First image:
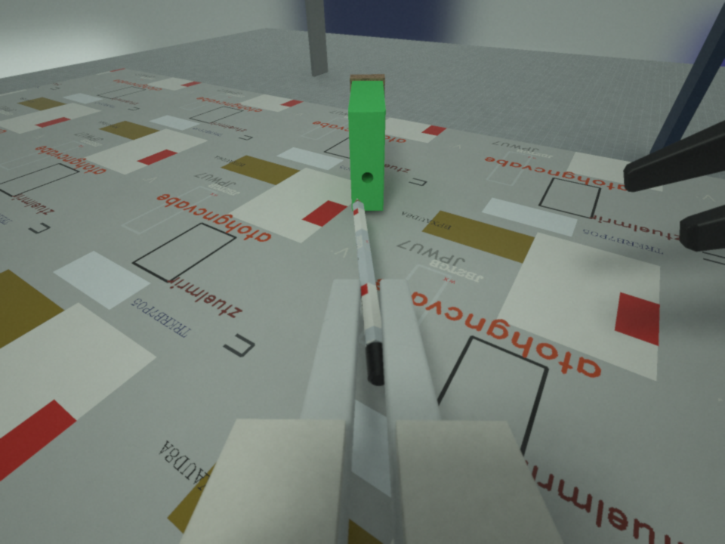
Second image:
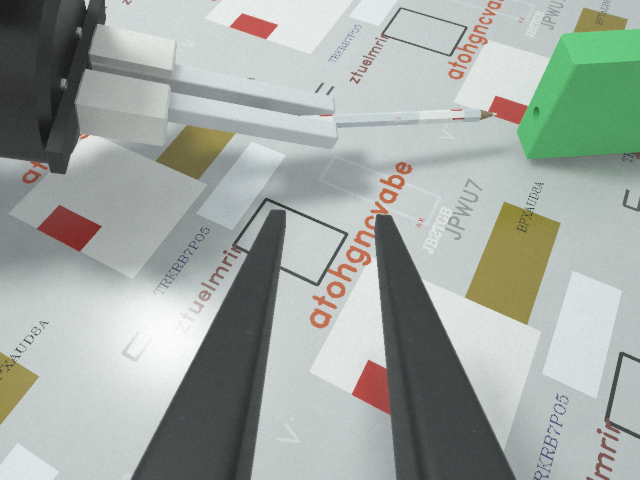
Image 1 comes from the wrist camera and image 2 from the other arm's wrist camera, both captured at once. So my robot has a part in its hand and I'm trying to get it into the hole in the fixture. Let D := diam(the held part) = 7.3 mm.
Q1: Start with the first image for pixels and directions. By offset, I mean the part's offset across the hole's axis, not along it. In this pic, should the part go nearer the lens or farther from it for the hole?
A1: Nearer

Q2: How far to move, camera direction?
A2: 5.5 mm toward the camera.

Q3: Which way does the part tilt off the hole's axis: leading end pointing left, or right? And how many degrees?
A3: Left, 4.2 degrees

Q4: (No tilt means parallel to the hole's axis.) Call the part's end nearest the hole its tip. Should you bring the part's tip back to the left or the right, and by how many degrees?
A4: The right, 4.2°

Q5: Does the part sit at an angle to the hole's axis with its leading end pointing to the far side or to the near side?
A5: Far side

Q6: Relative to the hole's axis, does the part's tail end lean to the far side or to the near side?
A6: Near side

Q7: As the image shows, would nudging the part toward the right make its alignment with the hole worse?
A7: No
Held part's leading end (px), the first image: (357, 199)
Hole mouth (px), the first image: (367, 177)
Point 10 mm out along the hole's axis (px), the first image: (367, 184)
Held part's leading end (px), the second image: (496, 114)
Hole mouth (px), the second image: (536, 113)
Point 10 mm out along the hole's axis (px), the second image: (518, 114)
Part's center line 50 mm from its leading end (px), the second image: (411, 117)
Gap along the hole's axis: 18.7 mm
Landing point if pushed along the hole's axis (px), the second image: (529, 112)
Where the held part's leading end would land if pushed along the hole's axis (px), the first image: (357, 185)
